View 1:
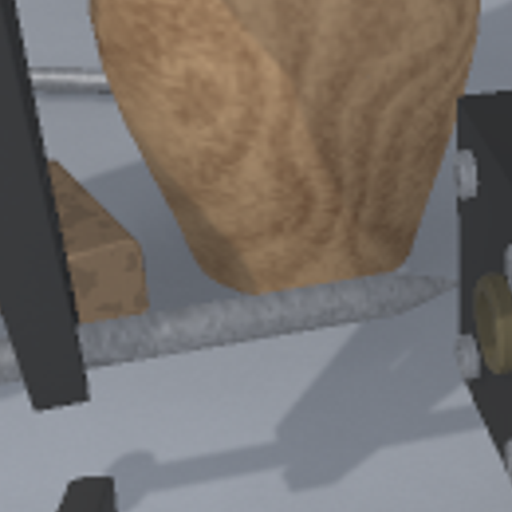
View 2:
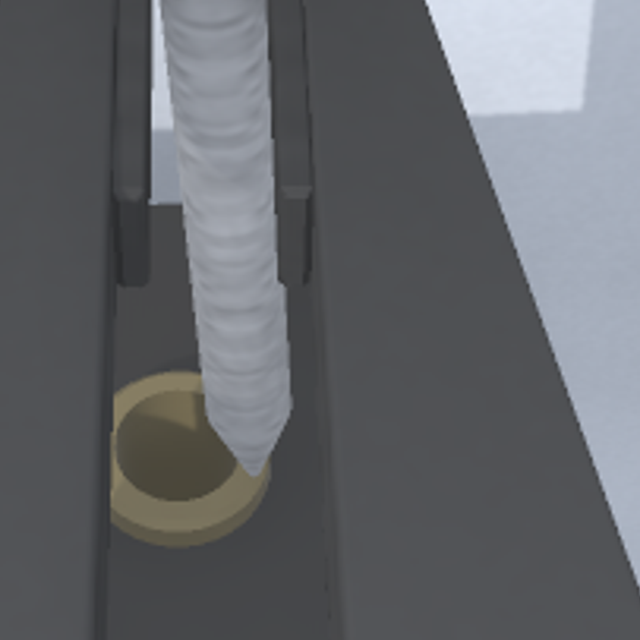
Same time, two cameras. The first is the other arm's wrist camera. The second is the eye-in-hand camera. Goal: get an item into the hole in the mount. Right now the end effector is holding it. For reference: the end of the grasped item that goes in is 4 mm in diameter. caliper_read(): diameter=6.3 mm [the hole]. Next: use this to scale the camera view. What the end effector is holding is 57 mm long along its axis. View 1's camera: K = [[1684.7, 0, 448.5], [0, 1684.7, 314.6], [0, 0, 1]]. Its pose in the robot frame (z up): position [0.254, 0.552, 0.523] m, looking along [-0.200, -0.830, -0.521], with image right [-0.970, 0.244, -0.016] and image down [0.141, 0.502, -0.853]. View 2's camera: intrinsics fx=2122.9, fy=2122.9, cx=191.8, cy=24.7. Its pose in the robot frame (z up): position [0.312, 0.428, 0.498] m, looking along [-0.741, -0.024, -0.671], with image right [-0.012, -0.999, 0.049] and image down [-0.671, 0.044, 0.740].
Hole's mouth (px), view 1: (486, 325)
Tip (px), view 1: (457, 283)
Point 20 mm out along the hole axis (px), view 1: (267, 357)
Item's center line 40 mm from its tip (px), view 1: (10, 359)
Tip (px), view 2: (254, 471)
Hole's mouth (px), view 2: (178, 444)
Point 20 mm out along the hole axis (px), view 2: (169, 198)
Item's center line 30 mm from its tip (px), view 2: (218, 62)
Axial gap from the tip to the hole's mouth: 2 mm
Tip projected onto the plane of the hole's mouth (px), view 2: (253, 490)
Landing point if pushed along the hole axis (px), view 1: (475, 280)
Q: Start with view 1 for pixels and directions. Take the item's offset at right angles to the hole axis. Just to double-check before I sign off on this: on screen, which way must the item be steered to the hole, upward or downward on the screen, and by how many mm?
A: Downward, 4 mm
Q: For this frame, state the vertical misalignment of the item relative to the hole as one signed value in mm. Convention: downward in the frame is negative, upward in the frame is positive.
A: +4 mm
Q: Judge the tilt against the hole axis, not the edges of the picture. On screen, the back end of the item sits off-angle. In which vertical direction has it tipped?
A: Down
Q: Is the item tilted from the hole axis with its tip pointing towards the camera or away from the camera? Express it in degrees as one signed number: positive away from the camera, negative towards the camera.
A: 2.6
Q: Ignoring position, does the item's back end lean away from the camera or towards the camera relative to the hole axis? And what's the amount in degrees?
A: Towards, 2.6°
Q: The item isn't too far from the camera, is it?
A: Yes, it is.
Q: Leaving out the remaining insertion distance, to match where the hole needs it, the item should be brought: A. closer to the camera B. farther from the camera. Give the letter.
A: A
